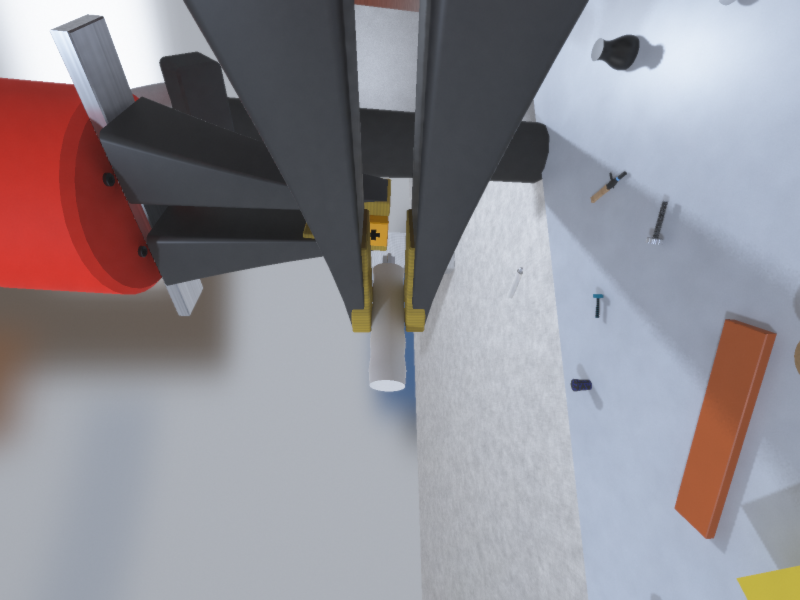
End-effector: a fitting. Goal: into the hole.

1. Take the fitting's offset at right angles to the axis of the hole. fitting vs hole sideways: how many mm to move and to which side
6.3 mm, left
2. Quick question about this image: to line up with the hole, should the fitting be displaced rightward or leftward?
It should be displaced leftward.
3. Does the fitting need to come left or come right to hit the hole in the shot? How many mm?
Left, 6.3 mm
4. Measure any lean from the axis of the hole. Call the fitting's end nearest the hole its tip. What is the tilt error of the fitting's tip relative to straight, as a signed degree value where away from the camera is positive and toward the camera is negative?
-7°
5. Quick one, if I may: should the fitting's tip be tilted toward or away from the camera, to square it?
Away
